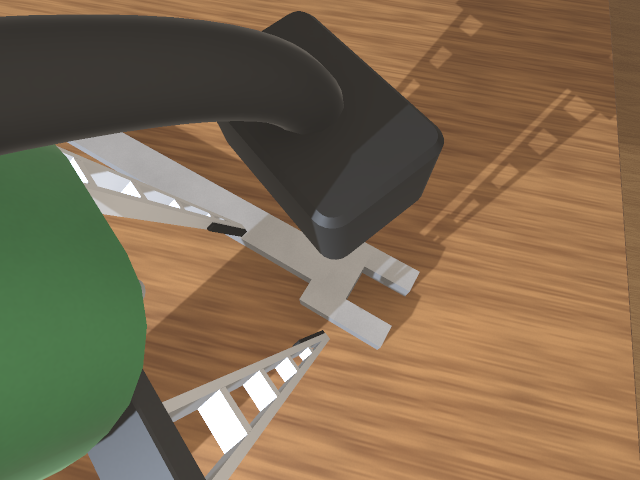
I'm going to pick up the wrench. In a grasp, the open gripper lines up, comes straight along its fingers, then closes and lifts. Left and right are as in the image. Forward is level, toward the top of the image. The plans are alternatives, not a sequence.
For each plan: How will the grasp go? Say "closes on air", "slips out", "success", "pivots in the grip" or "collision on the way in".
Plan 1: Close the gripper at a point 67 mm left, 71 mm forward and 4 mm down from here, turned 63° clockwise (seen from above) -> closes on air
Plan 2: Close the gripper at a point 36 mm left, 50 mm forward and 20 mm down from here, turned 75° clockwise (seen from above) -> success
